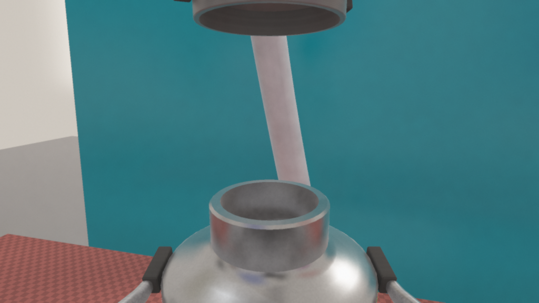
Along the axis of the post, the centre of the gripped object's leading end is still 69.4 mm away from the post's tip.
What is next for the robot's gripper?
It's lined up and straight, so slide it straight on.
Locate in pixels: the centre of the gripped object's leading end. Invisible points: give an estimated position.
[269, 23]
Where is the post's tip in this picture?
[269, 197]
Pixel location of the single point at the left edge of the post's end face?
[212, 197]
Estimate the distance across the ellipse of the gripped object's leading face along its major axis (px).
151
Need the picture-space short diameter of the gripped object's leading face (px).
35
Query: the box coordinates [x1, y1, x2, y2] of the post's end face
[211, 179, 327, 225]
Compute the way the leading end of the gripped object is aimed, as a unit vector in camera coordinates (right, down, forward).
[0.00, 0.97, 0.22]
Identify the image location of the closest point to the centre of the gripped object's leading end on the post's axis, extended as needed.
[269, 23]
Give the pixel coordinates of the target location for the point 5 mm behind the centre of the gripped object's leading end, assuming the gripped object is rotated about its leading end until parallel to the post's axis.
[269, 8]
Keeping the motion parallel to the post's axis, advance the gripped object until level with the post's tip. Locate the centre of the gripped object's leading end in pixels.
[269, 197]
